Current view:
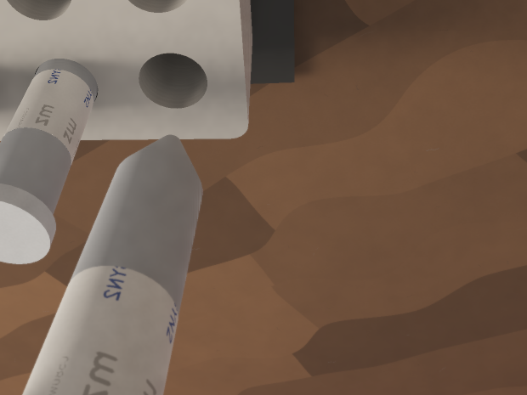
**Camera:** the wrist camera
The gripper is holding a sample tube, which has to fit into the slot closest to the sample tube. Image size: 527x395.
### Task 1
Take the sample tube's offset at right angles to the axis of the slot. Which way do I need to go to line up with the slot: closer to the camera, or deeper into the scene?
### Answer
Deeper into the scene.

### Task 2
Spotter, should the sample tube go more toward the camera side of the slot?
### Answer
No

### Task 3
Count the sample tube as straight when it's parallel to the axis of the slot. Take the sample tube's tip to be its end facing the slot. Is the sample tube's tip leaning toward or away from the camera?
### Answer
It's leaning away from the camera.

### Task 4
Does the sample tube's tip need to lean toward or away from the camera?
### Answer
It needs to lean toward the camera.

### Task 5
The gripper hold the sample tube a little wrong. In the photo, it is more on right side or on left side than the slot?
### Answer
Right side

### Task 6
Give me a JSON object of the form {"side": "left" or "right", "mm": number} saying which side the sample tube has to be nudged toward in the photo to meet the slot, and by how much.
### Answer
{"side": "left", "mm": 3.6}

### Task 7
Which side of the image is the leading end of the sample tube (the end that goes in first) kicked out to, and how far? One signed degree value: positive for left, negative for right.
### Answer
-4°
